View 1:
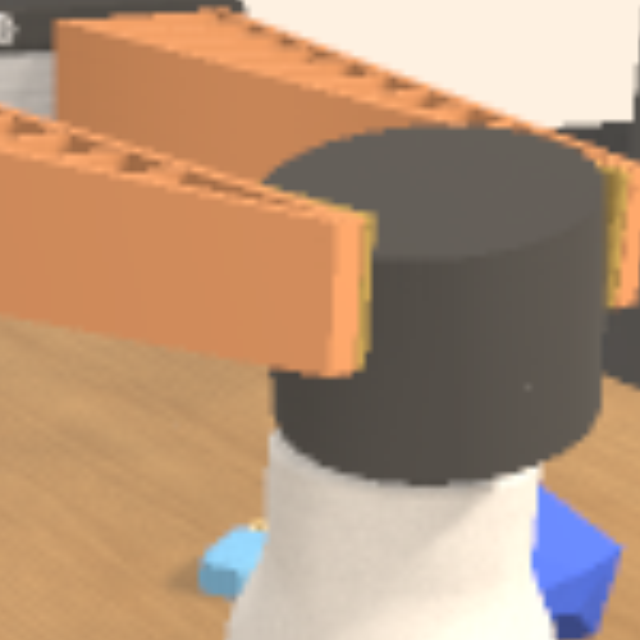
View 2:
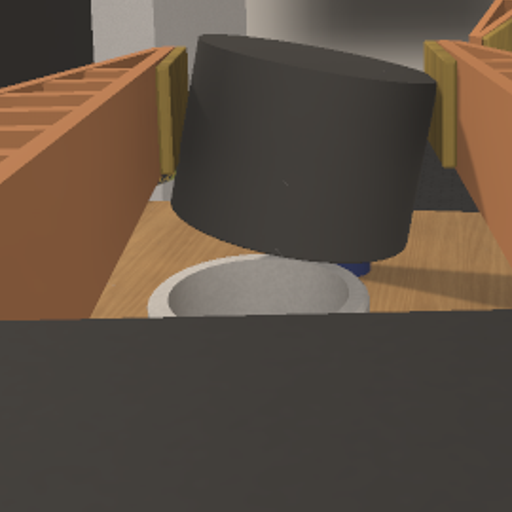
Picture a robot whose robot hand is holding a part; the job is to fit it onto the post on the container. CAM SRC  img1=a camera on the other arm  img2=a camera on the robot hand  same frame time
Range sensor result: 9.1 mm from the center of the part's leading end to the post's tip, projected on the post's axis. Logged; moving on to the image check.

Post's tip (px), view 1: (404, 444)
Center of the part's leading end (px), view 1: (436, 404)
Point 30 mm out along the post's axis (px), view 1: (420, 221)
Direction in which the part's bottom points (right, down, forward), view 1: [0.06, 0.82, 0.56]
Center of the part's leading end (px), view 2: (288, 219)
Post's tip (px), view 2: (258, 292)
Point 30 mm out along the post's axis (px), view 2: (252, 115)
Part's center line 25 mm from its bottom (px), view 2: (314, 80)
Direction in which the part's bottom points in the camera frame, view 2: [-0.18, 0.98, 0.10]
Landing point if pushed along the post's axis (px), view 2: (290, 269)
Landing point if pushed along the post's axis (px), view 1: (431, 471)
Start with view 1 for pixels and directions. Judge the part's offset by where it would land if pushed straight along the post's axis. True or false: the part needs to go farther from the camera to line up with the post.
True
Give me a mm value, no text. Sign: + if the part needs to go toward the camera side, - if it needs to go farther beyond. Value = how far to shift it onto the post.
-10
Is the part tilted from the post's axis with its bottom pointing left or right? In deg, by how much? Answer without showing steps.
Right, 5.6 deg
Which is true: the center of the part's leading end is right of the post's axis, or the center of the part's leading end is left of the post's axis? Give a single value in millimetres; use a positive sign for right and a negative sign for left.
4
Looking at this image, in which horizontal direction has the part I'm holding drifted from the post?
To the right.
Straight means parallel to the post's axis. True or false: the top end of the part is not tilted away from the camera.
True
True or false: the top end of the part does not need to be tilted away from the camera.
False
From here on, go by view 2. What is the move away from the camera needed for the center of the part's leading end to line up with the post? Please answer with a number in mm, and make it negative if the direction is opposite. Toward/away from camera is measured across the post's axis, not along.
-9
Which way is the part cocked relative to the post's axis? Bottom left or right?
Left
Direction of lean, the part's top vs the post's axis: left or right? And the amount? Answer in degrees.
Right, 11.7 deg
